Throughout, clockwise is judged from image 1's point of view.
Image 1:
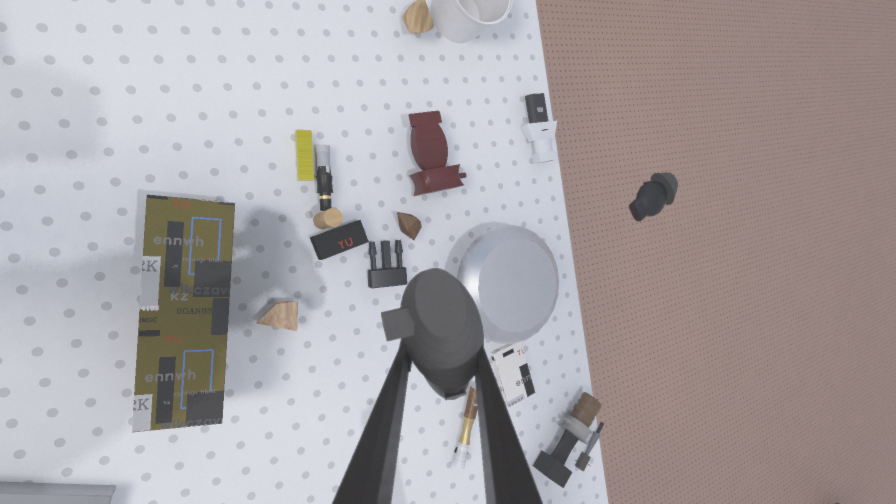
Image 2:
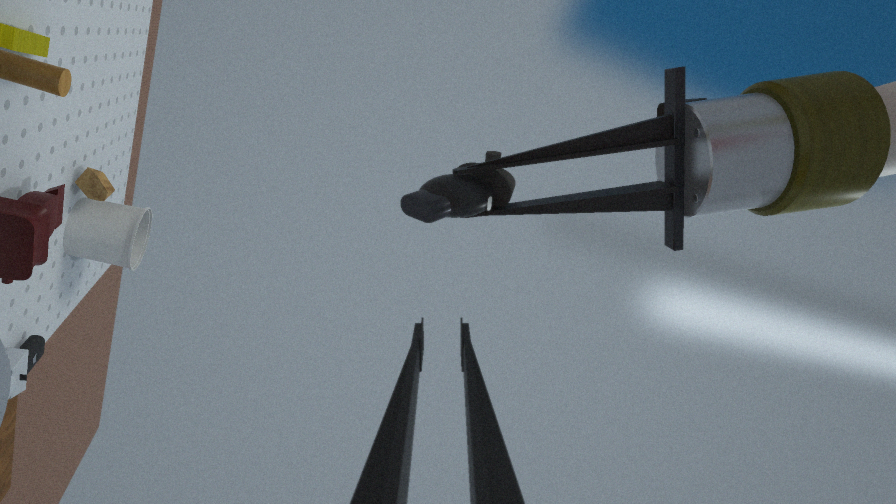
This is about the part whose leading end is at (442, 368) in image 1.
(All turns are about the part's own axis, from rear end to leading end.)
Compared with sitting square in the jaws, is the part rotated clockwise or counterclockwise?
counterclockwise
